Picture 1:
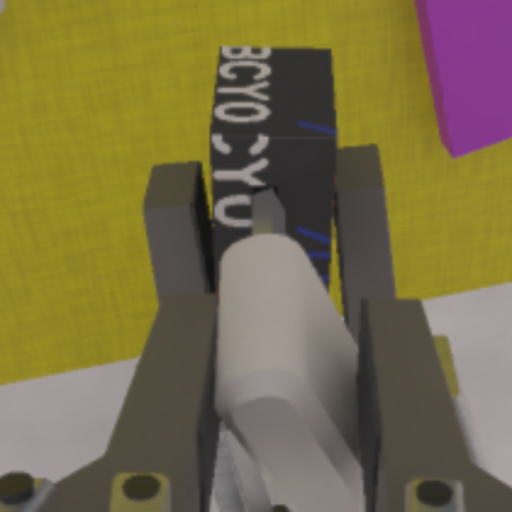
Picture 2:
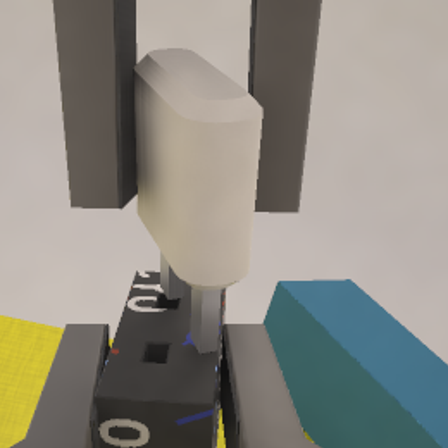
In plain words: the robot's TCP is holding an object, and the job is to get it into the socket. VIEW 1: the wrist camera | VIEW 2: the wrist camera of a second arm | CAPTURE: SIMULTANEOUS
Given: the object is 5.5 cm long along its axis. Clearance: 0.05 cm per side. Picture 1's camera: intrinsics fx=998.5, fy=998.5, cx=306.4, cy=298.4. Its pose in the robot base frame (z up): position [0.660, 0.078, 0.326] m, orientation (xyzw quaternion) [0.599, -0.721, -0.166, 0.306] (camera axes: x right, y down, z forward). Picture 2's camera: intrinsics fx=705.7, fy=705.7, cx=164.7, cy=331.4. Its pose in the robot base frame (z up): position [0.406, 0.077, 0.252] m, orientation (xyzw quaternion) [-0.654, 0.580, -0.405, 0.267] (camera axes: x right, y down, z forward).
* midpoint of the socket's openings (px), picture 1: (264, 249)
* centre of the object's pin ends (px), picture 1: (292, 243)
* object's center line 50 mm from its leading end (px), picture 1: (298, 441)
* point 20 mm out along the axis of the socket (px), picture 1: (262, 315)
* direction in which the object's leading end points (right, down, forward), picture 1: [-0.03, -0.68, 0.74]
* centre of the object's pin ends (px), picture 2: (187, 318)
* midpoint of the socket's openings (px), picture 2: (162, 324)
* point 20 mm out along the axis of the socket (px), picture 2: (161, 245)
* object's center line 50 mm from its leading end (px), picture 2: (193, 98)
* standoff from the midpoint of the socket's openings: 0.08 cm
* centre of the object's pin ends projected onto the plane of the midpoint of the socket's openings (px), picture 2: (187, 321)
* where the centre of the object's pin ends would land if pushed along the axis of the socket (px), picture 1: (292, 240)

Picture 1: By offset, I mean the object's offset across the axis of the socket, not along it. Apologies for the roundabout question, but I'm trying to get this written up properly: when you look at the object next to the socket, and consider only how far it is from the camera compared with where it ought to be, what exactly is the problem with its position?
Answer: It's too close to the camera

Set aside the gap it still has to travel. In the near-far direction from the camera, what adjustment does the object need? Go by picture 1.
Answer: Move it farther from the camera.

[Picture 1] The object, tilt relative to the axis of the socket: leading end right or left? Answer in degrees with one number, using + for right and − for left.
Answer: -1

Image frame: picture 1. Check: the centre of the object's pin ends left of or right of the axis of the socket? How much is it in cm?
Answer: right, 0.54 cm

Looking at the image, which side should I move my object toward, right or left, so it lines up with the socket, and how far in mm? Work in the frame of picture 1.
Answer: Left, 5.4 mm

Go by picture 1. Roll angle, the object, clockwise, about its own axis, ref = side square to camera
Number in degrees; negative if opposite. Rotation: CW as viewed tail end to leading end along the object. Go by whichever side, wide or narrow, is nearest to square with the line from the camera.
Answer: -22

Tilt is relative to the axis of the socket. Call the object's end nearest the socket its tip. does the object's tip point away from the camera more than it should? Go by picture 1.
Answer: no

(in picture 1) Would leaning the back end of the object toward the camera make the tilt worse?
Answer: No

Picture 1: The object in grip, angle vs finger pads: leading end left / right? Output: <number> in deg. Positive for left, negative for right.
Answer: 2

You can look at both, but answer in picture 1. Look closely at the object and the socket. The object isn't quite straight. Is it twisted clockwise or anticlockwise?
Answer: anticlockwise

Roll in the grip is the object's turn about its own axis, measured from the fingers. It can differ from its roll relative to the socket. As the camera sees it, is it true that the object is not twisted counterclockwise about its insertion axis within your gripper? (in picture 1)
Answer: No

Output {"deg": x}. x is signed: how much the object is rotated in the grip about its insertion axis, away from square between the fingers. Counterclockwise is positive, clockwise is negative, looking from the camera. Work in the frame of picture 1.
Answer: {"deg": 24}

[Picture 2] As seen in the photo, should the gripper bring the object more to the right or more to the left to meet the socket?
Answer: It should bring it more to the left.

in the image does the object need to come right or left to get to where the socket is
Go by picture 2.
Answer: left
